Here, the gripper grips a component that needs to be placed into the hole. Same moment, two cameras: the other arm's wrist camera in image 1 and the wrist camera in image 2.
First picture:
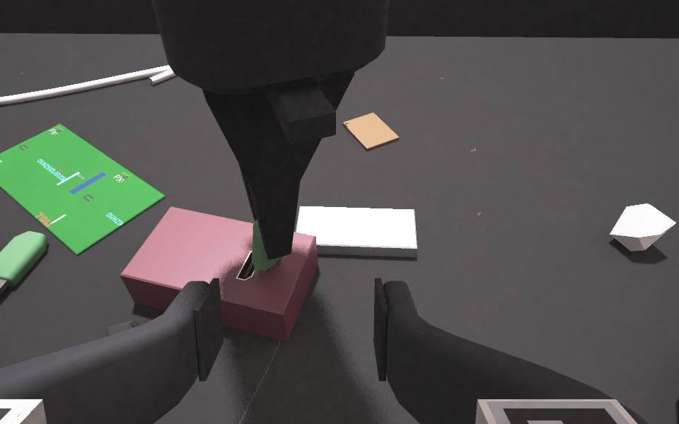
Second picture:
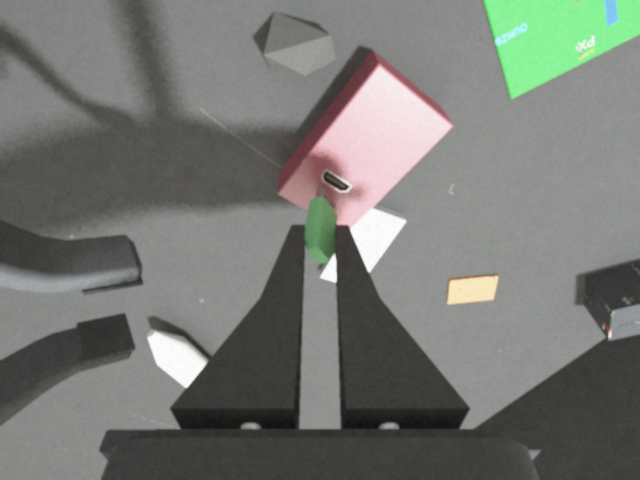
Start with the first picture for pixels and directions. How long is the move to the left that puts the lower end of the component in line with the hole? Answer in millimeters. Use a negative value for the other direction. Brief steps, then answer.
Leading end at (269, 268), hole at (249, 265)
Gap along the axis ≈ 1.0 mm
Pushed straight in, it lands at (269, 269)
Its miss has a component of 18.3 px to the right
Scale that way ≈ 2.31 px/mm
Offset = 18.3 / 2.31 = 7.9 mm
Answer: 7.9

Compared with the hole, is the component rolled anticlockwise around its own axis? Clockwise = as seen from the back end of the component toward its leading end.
no

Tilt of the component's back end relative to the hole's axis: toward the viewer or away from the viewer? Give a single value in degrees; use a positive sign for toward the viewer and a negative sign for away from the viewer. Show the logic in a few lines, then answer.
Leading end at (269, 268)
10 mm back along its center line: (270, 254)
If it were straight, that would be at (266, 253)
The difference has a component of 1.7 px toward the viewer
At about 1.81 px/mm, that's 1.7 / 1.81 = 0.9 mm
Its back end leans asin(0.9 / 10) = 5° that way, so its leading end points away from the viewer
Answer: 5

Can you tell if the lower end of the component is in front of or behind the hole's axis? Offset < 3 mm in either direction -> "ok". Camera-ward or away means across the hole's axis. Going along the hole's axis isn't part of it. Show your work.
The first picture: leading end at (269, 268), hole at (249, 265)
The second picture: leading end at (325, 196), hole at (335, 182)
Let g be the gap along the axis, d the offset away from the first picture's camera, and s the offset to the right in the first picture
s ≈ 7.9 mm
In the first picture it looks -3.0 mm out along the axis: 0.64 g + 0.77 d - 0.02 s = -3.0
In the second picture it looks -5.8 mm across the axis (right is positive): 0.98 d - 0.19 s = -5.8
Solving: g = 0.8 mm, d = -4.4 mm
Answer: in front

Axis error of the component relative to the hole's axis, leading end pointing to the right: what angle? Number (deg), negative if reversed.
-8

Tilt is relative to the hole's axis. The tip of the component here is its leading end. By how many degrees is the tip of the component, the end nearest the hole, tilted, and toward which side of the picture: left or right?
8° to the left
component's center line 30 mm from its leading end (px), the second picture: (319, 241)
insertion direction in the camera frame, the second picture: [-0.02, -0.64, 0.77]
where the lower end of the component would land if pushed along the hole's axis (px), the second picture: (325, 195)
